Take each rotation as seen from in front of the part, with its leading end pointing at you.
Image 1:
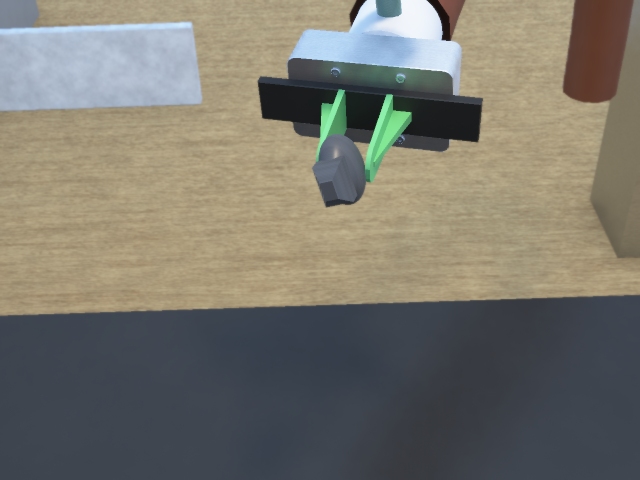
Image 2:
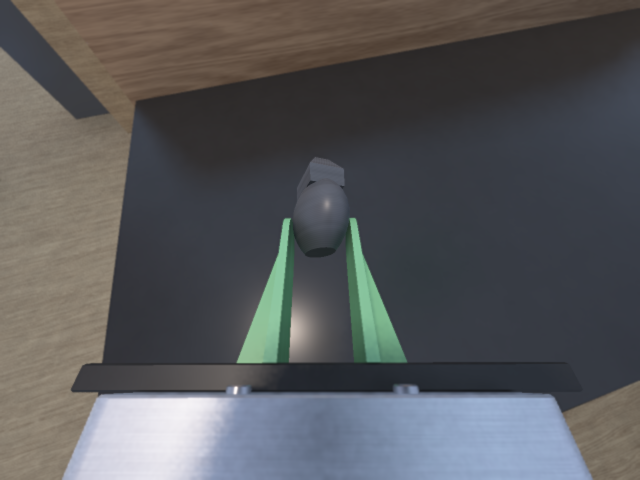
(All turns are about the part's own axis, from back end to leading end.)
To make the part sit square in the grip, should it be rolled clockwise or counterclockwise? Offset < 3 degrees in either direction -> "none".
clockwise
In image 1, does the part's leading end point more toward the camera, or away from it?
toward
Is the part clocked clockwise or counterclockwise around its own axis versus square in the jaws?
counterclockwise
